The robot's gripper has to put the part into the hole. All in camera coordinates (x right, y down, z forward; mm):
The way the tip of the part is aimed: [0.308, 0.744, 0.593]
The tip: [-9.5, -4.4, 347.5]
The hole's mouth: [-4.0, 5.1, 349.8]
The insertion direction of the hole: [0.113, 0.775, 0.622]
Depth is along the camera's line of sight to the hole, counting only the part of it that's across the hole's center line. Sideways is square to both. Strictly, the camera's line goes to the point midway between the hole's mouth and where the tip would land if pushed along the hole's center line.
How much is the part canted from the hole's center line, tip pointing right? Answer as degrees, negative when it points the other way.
11
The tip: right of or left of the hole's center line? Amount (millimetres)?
Left, 3.9 mm
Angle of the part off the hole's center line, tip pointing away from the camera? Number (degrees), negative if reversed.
-2
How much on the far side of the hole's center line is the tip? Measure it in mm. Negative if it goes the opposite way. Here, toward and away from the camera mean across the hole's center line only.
4.7
